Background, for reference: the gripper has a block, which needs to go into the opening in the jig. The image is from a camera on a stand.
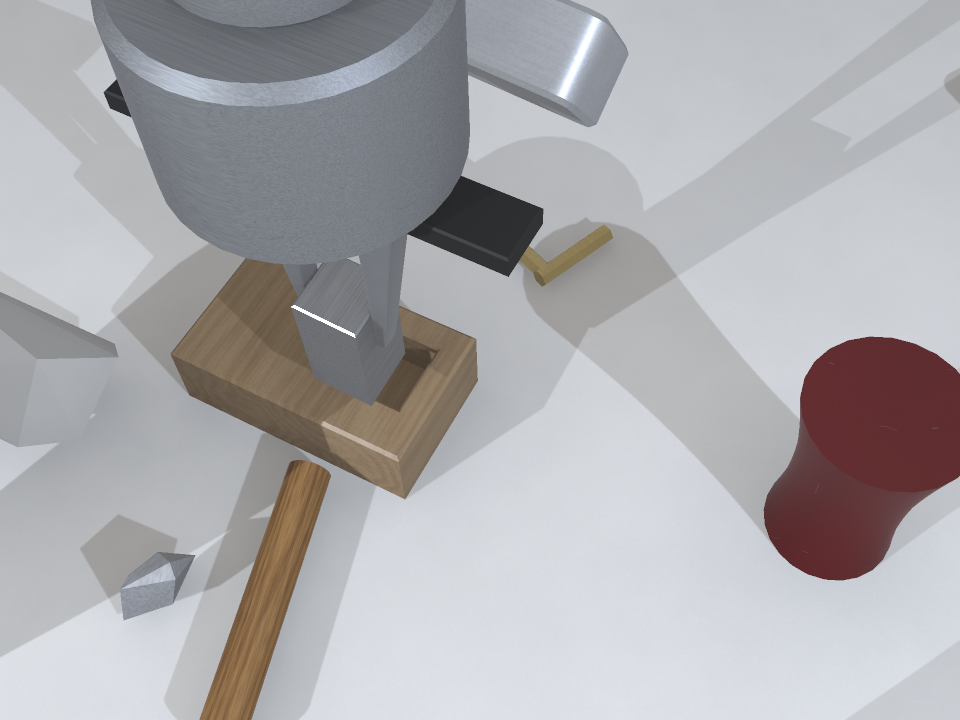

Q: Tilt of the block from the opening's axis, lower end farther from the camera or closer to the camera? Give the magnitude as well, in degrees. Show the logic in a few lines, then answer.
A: Lower end at (360, 366)
30 mm back along its center line: (347, 314)
If it were straight, that would be at (347, 306)
The difference has a component of 7.9 px closer to the camera
At about 3.13 px/mm, that's 7.9 / 3.13 = 2.5 mm
Its top leans asin(2.5 / 30) = 5° that way, so its lower end points farther from the camera
Answer: farther, 5°
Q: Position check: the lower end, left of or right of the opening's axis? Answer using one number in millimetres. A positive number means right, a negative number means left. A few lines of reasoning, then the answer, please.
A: Lower end at (360, 366), opening at (384, 363)
Gap along the axis ≈ 12.8 mm
Pushed straight in, it lands at (364, 389)
Its miss has a component of 23.9 px left
Scale that way ≈ 3.4 px/mm
Offset = 23.9 / 3.4 = 7.0 mm
Answer: -7.0
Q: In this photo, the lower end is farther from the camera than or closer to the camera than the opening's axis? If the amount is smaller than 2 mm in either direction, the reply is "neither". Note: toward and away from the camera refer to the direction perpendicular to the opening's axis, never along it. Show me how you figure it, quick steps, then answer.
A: Lower end at (360, 366), opening at (384, 363)
Gap along the axis ≈ 12.8 mm
Pushed straight in, it lands at (364, 389)
Its miss has a component of 22.2 px closer to the camera
Scale that way ≈ 2.88 px/mm
Offset = 22.2 / 2.88 = 7.7 mm
Answer: closer
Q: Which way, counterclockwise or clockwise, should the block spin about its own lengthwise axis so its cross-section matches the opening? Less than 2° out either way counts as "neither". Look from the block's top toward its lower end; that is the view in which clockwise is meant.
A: neither
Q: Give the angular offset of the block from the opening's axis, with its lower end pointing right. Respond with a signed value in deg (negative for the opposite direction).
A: 1
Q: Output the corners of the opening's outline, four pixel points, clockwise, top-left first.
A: (370, 319), (437, 349), (398, 408), (330, 377)
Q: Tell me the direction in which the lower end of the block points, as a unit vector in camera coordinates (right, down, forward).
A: [0.02, 0.46, 0.89]
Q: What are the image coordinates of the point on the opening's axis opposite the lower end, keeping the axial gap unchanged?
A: (380, 339)
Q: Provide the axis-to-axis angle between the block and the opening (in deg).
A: 5°
